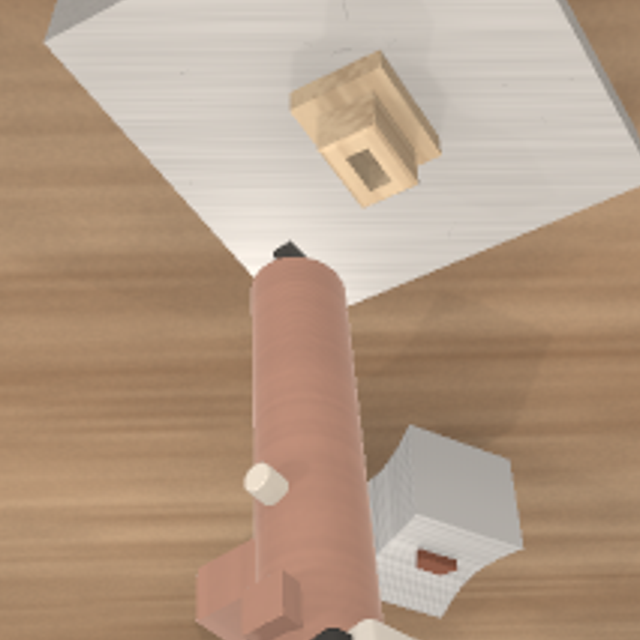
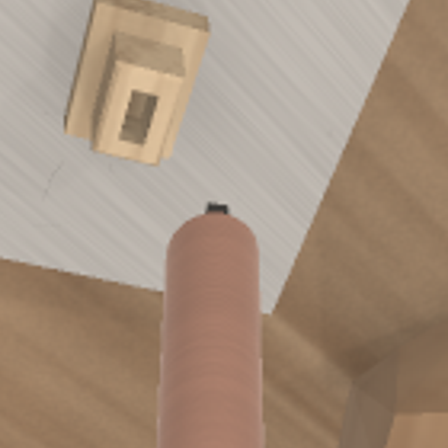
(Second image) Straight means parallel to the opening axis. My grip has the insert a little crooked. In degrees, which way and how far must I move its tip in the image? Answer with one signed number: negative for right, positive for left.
5°

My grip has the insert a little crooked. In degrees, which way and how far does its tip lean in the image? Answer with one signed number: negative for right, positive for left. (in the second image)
-5°

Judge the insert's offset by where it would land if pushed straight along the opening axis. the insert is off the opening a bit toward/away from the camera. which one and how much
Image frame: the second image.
away, 4.5 mm

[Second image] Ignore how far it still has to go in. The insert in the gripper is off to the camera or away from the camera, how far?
Away from the camera, 4.5 mm.

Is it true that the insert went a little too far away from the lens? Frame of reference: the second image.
Yes

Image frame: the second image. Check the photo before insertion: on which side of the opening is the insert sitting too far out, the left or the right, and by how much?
The right, 5.3 mm

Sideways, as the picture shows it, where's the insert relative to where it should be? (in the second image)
Too far right

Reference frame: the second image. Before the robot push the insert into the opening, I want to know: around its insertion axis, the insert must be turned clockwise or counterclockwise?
Clockwise
